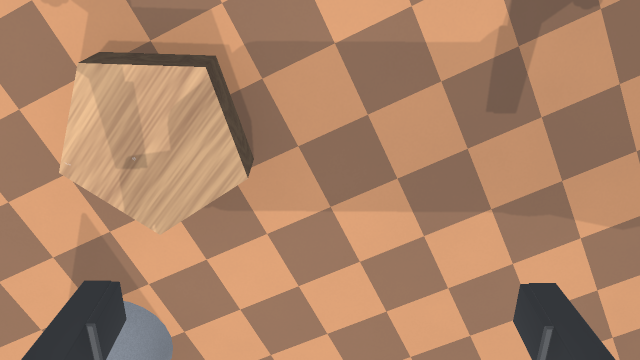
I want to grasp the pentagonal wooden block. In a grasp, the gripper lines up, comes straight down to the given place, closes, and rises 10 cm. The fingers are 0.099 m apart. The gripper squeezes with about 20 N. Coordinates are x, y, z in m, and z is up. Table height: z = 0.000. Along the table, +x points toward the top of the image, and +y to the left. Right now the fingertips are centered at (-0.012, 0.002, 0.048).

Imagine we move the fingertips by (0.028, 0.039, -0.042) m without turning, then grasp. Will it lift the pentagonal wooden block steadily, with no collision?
Yes

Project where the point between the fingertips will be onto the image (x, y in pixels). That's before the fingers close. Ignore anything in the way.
(190, 138)

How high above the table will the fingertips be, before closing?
0.006 m

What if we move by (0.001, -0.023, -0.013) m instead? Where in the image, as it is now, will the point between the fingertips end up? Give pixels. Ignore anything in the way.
(402, 267)

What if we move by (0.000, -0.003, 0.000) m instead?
(329, 301)

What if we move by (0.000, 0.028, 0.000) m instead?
(207, 300)

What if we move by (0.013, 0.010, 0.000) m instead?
(276, 258)

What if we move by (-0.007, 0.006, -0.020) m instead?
(299, 276)

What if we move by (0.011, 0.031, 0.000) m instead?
(193, 264)
